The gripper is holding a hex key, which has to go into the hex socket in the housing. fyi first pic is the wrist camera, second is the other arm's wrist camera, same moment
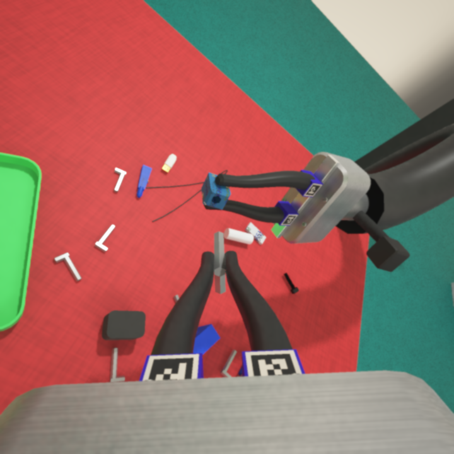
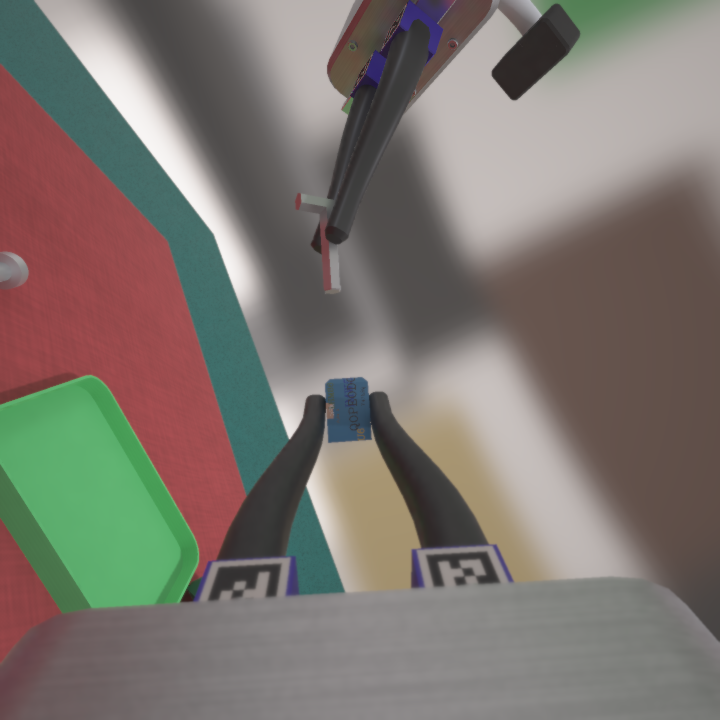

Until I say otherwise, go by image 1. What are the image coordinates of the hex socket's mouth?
(216, 199)
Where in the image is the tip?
(218, 234)
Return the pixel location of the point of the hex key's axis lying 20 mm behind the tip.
(219, 256)
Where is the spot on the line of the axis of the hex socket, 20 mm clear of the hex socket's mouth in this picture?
(218, 216)
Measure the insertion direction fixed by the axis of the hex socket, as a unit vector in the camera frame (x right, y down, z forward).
[-0.11, -0.67, 0.73]
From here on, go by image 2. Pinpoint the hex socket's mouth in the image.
(346, 378)
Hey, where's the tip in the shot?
(332, 291)
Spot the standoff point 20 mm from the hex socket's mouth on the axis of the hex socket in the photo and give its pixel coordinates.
(343, 328)
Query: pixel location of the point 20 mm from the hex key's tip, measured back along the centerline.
(329, 244)
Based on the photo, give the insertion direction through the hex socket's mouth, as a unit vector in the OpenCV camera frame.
[0.07, 1.00, -0.07]
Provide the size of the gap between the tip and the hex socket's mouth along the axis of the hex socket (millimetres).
34.9
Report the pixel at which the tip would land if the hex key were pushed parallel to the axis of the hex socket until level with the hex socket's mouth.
(337, 379)
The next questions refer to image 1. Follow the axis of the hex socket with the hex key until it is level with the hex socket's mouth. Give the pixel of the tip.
(214, 203)
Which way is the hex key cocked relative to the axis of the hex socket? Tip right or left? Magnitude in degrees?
4° right
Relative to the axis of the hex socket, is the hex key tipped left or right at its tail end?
left
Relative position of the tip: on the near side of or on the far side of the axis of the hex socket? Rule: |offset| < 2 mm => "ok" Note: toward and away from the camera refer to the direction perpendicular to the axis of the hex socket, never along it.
far side
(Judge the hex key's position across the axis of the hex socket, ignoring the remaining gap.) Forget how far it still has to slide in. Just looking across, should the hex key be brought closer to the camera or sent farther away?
closer
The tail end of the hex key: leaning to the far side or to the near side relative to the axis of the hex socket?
near side
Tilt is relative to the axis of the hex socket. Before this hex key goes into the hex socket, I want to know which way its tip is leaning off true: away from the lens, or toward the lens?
Away from the lens
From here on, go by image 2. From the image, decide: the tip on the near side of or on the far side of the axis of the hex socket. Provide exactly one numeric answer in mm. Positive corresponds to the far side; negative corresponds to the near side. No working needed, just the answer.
-0.2
